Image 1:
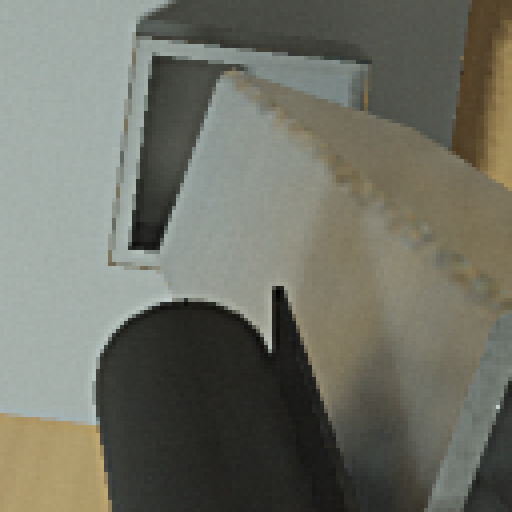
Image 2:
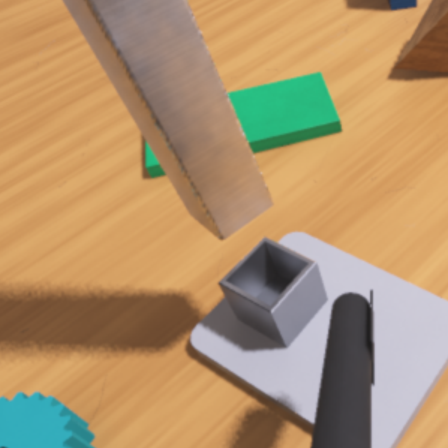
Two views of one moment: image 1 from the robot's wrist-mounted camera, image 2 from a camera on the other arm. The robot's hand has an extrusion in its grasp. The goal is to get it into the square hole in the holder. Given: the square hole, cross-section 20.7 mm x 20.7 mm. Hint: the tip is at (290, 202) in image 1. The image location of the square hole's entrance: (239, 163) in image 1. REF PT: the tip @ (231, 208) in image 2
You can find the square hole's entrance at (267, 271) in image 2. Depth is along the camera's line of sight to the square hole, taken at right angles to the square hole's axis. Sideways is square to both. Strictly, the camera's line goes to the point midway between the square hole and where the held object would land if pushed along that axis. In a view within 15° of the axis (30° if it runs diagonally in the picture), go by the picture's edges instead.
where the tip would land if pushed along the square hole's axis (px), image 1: (277, 161)
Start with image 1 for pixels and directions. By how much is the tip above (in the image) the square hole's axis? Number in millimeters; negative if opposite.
0
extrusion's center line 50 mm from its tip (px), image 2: (154, 58)
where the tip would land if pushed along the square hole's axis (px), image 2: (257, 268)
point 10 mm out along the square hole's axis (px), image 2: (260, 253)
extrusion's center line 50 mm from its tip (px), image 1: (385, 303)
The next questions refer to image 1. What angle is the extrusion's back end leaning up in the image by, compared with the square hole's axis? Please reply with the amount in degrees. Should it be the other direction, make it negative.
-1
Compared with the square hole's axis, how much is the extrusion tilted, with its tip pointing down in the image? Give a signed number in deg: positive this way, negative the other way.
-1
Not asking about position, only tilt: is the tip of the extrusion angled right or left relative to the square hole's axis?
left
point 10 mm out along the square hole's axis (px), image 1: (241, 175)
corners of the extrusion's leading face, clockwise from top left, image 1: (223, 65), (428, 133), (356, 335), (152, 270)
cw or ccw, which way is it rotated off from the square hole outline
cw
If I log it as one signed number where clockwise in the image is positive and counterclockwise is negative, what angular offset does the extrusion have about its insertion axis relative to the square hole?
12°
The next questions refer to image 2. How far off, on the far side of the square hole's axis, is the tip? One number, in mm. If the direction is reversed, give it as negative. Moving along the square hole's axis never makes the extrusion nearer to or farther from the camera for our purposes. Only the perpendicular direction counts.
3
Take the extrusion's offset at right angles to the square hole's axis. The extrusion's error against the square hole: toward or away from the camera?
Away
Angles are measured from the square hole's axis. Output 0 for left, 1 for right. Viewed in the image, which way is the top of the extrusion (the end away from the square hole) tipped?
0
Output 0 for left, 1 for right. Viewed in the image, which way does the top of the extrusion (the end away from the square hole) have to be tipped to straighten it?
1
